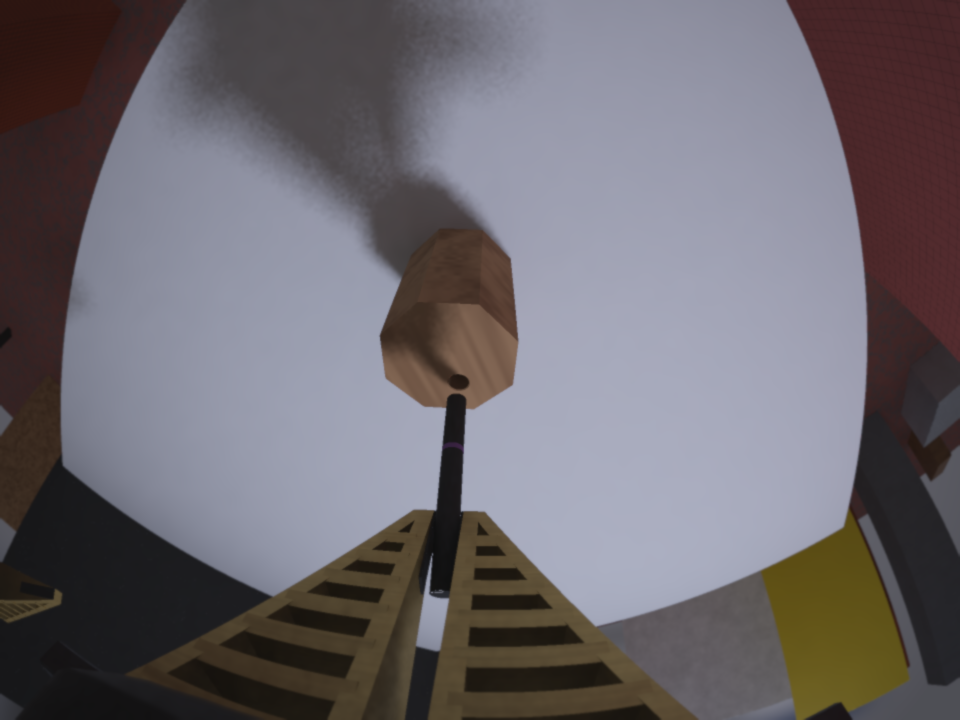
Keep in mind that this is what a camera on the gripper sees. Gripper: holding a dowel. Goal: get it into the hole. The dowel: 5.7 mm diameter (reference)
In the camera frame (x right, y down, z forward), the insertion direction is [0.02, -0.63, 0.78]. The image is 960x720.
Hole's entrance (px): (458, 382)
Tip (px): (456, 400)
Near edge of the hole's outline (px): (459, 374)
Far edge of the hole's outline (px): (457, 390)
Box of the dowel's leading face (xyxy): [446, 393, 466, 407]
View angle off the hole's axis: 43 degrees
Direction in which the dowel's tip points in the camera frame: [0.01, -0.63, 0.78]
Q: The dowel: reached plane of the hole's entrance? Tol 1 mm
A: No
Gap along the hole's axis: 6.9 mm
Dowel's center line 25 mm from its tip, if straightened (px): (450, 470)
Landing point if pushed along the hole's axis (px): (458, 384)
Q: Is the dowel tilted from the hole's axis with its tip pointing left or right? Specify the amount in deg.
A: Left, 1 degree
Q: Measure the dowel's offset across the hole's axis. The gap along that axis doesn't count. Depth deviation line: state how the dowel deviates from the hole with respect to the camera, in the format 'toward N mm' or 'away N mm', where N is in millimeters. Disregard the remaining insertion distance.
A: away 0.7 mm
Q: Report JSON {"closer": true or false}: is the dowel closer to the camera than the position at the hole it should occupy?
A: {"closer": false}
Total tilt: 1 degree
